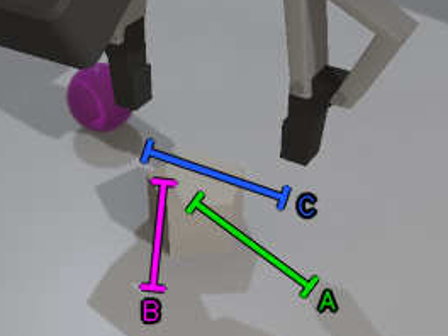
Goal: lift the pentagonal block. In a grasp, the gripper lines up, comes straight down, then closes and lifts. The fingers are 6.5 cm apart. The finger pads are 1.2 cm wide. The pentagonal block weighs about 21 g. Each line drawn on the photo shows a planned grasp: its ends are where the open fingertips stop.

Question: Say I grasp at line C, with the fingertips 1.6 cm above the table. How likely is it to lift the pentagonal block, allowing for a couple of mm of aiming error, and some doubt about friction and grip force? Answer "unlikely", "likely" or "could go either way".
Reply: likely
